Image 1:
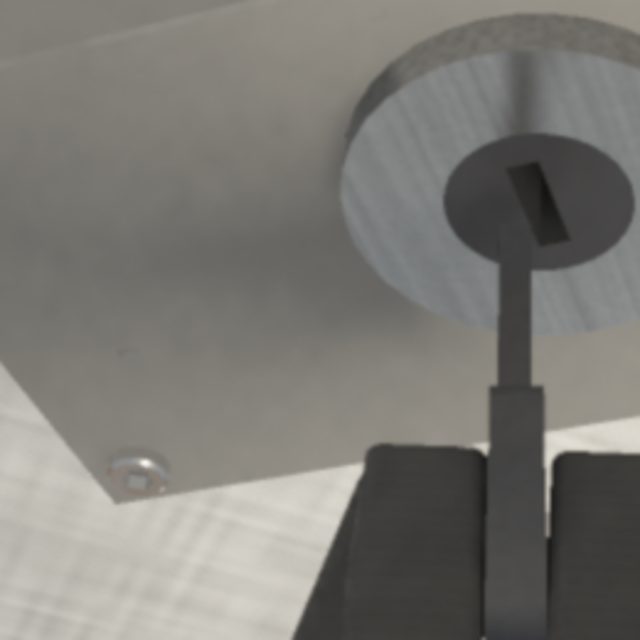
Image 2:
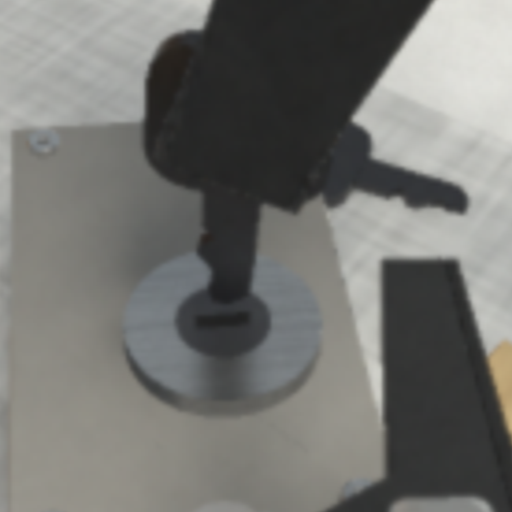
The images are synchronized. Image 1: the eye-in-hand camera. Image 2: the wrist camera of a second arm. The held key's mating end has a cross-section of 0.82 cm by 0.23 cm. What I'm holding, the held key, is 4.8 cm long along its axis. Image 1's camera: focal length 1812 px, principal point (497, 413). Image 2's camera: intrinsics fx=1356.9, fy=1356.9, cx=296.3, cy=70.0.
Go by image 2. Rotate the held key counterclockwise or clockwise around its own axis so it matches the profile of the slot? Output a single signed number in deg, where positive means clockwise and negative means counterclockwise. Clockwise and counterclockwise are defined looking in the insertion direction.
-19

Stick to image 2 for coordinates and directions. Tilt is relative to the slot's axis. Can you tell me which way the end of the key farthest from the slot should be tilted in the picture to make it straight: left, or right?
Left

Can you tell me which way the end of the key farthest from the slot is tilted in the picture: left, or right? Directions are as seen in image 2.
Right

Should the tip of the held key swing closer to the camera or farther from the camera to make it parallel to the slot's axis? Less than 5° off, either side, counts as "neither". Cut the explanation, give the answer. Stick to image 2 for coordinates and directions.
neither

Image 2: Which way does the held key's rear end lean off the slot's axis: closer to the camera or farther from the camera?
closer

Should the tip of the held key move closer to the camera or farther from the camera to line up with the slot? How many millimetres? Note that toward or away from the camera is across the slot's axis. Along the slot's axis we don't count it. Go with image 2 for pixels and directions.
1.8 mm closer

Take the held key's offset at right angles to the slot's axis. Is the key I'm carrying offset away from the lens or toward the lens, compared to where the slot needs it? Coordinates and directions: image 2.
It's offset away from the lens.
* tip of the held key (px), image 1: (514, 238)
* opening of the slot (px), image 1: (538, 204)
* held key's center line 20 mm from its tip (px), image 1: (513, 444)
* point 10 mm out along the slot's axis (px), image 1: (535, 304)
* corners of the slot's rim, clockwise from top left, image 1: (505, 167), (538, 160), (571, 240), (539, 246)
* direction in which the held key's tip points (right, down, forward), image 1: [0.01, -0.74, 0.67]
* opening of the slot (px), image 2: (223, 320)
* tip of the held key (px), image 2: (222, 297)
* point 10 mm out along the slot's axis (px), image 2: (224, 273)
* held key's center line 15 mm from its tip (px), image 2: (229, 227)
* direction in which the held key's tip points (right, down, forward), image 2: [-0.10, 0.77, 0.63]
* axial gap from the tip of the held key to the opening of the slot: 3.0 mm
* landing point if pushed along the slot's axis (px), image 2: (221, 311)
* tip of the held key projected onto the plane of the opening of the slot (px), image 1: (515, 209)

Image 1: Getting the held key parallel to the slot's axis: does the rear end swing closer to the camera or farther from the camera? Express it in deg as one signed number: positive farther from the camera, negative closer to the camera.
3

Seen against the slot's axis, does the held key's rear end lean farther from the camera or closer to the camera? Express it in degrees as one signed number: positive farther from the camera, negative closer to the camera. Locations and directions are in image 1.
-3
